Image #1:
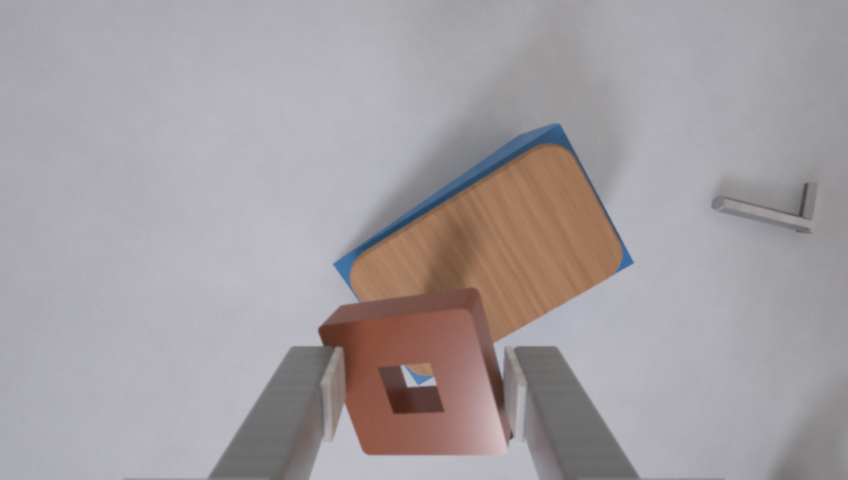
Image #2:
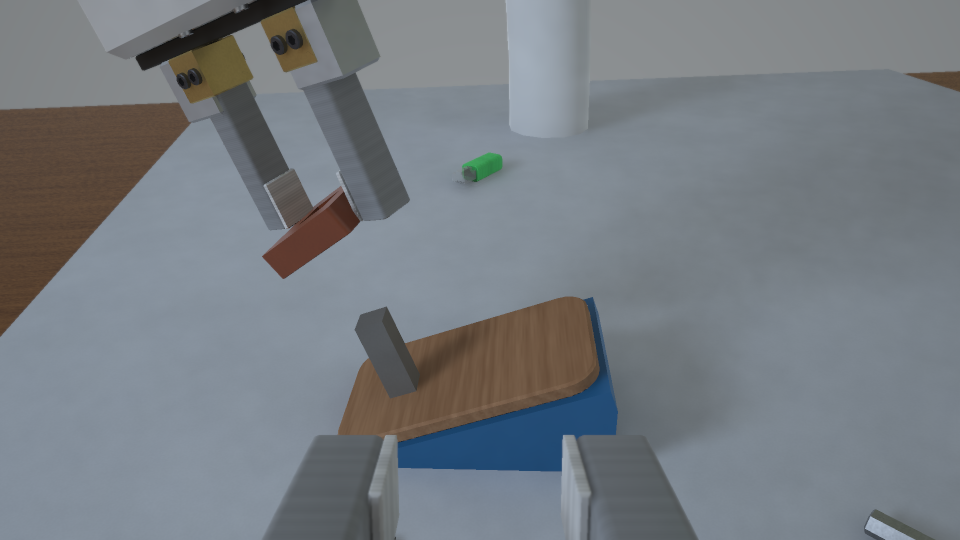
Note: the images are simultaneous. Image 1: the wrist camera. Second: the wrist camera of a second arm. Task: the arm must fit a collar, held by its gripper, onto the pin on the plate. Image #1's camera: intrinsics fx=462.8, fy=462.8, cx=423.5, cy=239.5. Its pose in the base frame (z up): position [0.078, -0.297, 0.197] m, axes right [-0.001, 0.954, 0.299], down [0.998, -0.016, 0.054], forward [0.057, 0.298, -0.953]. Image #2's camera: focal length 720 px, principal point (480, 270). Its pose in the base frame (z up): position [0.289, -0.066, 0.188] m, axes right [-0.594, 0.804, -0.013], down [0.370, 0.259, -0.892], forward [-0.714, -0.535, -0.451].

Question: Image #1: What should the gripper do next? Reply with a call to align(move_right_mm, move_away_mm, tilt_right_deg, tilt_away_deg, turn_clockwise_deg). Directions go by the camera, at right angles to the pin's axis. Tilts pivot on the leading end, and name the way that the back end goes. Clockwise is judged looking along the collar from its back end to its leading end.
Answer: align(6.2, 11.1, 18, -5, -17)
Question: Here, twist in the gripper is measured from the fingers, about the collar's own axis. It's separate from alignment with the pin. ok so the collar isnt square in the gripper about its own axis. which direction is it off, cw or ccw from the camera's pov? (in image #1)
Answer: ccw
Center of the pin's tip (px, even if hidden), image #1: (442, 343)
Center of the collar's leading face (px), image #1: (424, 363)
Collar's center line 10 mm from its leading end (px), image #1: (412, 386)
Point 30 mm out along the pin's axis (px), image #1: (448, 391)
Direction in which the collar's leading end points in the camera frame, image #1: [0.29, -0.33, 0.90]
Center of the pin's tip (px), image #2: (370, 317)
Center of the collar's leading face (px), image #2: (340, 230)
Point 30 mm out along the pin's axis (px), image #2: (337, 251)
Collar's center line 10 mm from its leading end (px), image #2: (322, 209)
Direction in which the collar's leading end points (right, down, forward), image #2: [0.62, 0.74, 0.27]
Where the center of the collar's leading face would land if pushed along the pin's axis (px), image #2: (375, 301)
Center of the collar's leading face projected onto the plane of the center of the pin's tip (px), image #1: (422, 315)
